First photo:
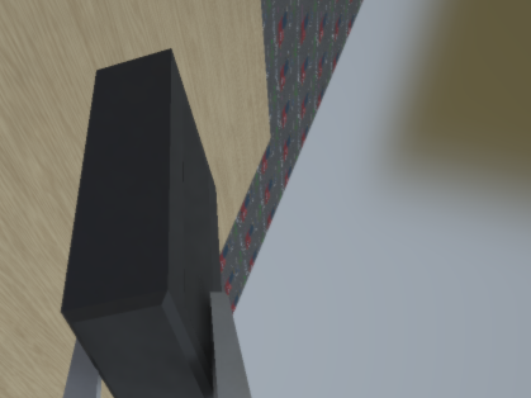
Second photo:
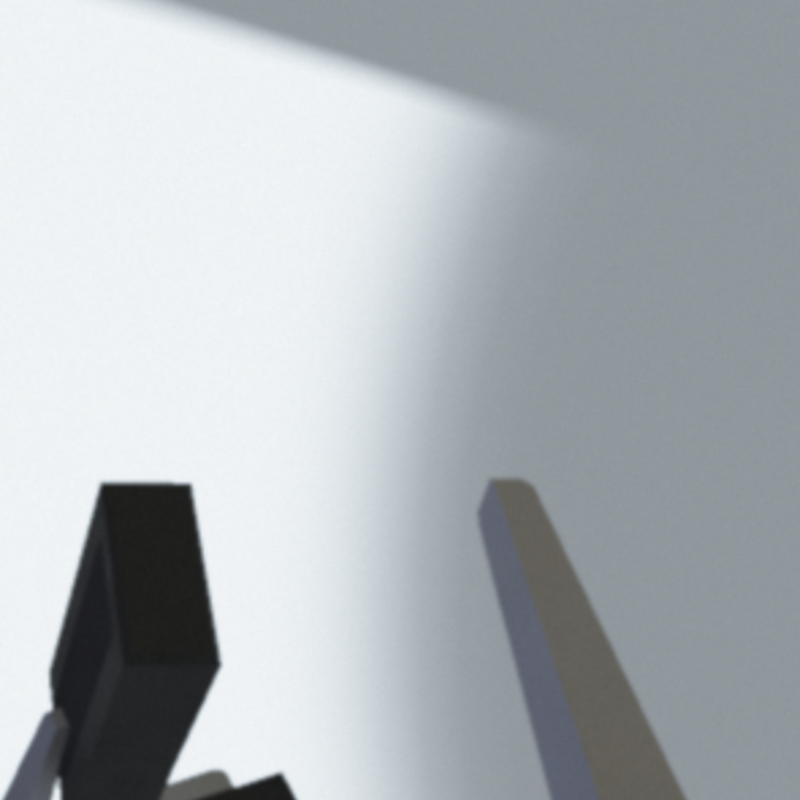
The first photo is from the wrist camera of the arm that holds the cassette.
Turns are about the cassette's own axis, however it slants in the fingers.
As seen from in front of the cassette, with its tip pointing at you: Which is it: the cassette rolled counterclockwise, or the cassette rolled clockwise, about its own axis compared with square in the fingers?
Clockwise

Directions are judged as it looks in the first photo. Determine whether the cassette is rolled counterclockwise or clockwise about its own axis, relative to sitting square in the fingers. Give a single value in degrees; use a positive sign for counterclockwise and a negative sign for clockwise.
18

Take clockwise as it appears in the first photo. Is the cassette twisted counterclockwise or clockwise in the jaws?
Counterclockwise

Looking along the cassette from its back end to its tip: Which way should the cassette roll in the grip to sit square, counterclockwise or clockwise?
Clockwise
